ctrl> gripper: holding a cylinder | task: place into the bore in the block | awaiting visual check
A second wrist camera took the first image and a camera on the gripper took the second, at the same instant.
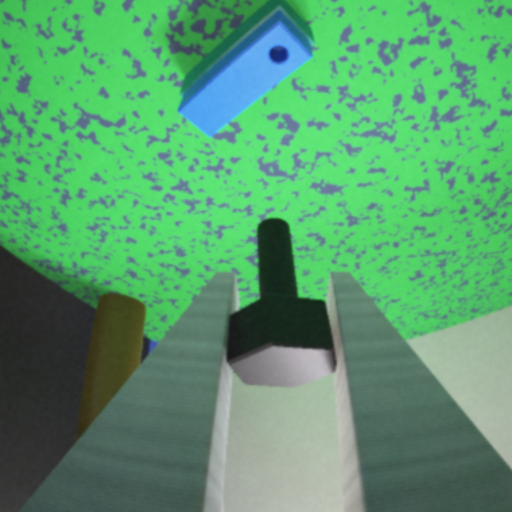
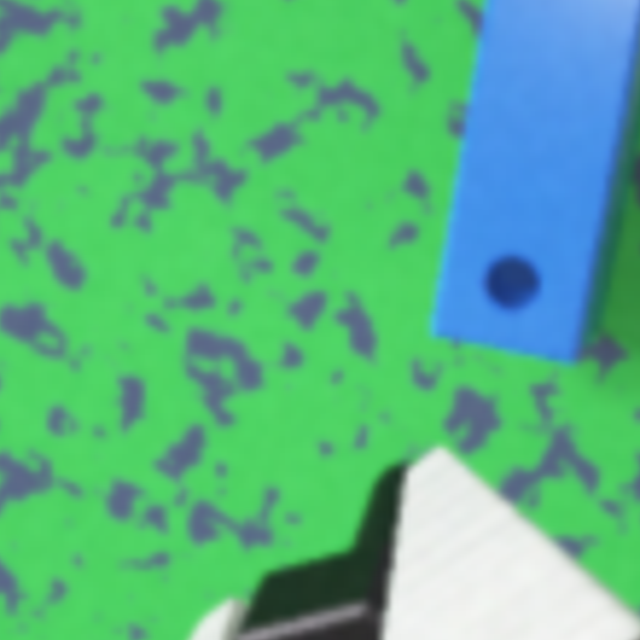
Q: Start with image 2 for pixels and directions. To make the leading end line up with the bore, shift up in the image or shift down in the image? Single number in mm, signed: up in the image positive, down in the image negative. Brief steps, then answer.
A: Leading end at (413, 494), bore at (513, 284)
Gap along the axis ≈ 84.6 mm
Pushed straight in, it lands at (506, 265)
Its miss has a component of 19.2 px up in the image
Scale that way ≈ 7.16 px/mm
Offset = 19.2 / 7.16 = 2.7 mm
=> -2.7
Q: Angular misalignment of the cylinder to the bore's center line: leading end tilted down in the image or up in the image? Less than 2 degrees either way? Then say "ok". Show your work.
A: Leading end at (413, 494)
20 mm back along its center line: (376, 618)
If it were straight, that would be at (373, 592)
The difference has a component of 27.2 px down in the image
At about 11.97 px/mm, that's 27.2 / 11.97 = 2.3 mm
Its tail end leans asin(2.3 / 20) = 7° that way, so its leading end points up in the image
=> up
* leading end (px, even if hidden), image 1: (273, 226)
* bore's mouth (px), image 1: (278, 54)
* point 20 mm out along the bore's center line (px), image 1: (278, 77)
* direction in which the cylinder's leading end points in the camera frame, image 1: [-0.07, -0.60, 0.80]
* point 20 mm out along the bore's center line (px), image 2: (498, 324)
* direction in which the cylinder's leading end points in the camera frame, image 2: [0.21, -0.57, 0.79]
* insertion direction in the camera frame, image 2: [0.22, -0.48, 0.85]
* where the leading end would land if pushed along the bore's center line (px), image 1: (275, 60)
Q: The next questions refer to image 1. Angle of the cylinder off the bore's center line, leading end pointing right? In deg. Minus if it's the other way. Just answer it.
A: -4
